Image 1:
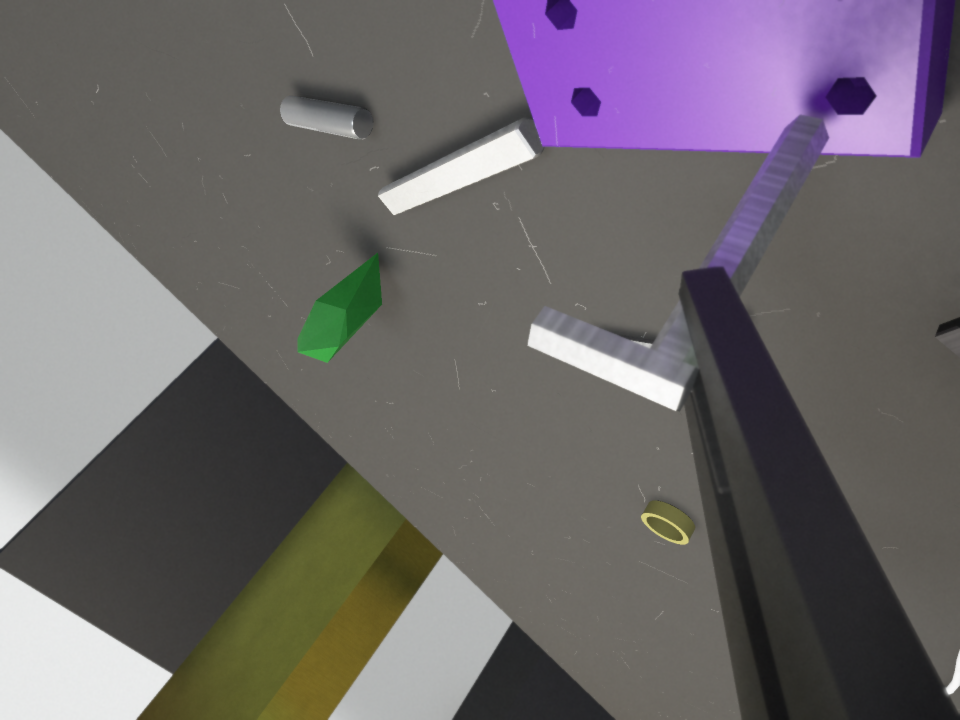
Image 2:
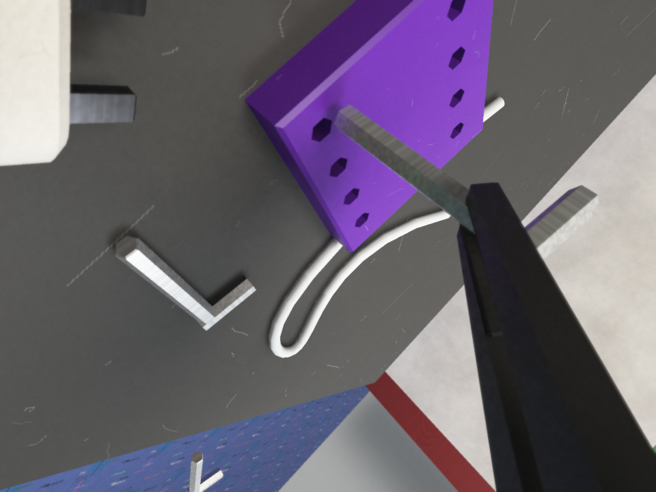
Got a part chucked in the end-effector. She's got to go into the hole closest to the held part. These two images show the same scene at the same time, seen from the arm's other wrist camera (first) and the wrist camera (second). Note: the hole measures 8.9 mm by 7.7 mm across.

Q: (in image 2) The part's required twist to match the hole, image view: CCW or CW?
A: CCW
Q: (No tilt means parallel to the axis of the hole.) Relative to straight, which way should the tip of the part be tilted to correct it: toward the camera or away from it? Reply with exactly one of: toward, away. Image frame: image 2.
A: toward
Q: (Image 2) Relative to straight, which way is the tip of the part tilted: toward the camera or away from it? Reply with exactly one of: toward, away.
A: away
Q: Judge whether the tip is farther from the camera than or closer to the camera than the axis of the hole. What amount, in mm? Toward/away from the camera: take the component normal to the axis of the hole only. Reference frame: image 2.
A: closer, 2.0 mm
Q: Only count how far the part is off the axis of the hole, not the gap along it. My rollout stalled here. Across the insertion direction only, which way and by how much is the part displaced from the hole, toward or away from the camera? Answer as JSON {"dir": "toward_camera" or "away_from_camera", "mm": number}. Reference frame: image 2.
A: {"dir": "toward_camera", "mm": 2.0}
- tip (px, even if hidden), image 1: (807, 131)
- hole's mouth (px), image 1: (850, 96)
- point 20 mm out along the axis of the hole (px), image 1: (812, 160)
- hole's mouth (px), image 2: (321, 130)
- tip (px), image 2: (343, 117)
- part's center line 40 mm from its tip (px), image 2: (445, 192)
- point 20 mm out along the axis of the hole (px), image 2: (365, 165)
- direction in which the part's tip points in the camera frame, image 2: [-0.63, -0.62, 0.48]
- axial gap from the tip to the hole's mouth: 5.0 mm
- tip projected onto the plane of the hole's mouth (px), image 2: (332, 108)
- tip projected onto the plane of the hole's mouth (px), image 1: (816, 116)
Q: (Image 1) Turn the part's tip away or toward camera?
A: away
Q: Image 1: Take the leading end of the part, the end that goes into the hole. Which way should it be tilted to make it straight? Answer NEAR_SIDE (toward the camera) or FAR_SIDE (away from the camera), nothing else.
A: FAR_SIDE
